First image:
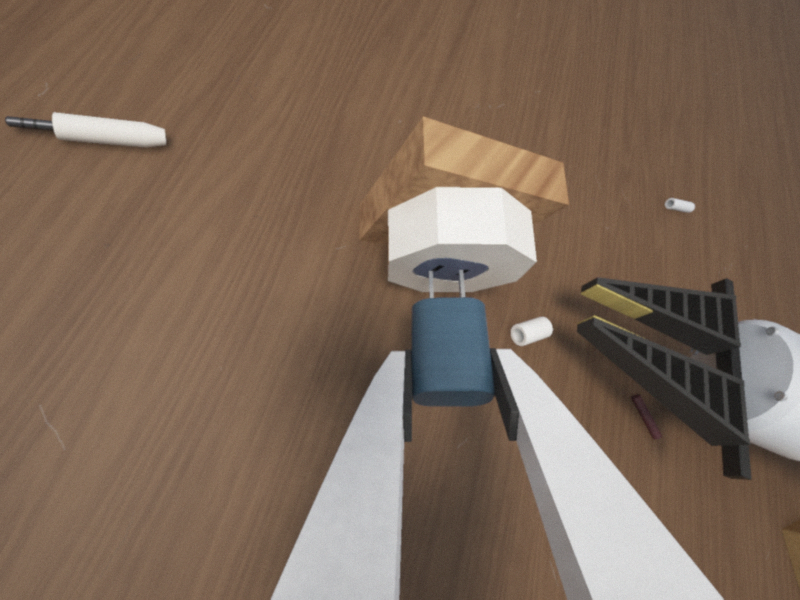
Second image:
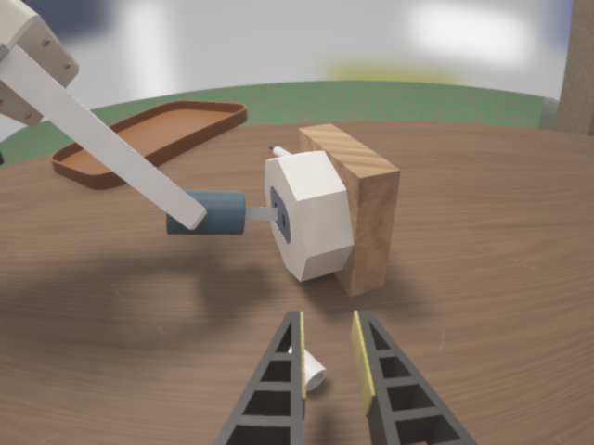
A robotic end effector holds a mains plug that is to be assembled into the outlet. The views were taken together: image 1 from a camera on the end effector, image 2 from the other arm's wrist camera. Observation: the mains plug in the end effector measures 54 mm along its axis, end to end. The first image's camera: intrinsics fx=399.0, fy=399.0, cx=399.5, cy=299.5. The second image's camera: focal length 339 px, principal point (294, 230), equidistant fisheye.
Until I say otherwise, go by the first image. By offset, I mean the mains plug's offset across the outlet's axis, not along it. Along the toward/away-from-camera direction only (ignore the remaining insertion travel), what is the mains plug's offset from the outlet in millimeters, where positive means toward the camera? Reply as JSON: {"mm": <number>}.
{"mm": 1.1}
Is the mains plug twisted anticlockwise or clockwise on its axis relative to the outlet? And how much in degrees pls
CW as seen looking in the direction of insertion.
Anticlockwise, 28°
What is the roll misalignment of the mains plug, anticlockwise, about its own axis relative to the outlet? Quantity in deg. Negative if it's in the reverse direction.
28
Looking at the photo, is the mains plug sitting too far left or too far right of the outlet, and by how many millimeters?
Too far left, 2.0 mm
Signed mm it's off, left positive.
2.0 mm
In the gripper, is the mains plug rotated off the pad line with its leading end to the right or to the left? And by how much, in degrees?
0°
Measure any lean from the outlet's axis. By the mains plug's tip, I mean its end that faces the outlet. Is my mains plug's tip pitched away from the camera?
Yes.
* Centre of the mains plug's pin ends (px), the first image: (445, 273)
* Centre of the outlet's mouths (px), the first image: (450, 270)
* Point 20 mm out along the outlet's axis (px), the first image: (452, 315)
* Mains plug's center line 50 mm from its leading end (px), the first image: (452, 388)
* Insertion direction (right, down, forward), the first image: [-0.01, -0.96, 0.27]
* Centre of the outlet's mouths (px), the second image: (279, 214)
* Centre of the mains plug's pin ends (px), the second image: (275, 213)
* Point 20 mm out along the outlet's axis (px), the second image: (241, 223)
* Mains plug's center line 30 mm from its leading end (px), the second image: (216, 212)
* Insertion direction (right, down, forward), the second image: [0.94, -0.24, 0.26]
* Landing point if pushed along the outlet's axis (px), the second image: (278, 212)
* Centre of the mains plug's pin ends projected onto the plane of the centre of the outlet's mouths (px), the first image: (445, 269)
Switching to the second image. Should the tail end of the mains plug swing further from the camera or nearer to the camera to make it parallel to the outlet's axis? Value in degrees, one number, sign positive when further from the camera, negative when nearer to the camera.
1
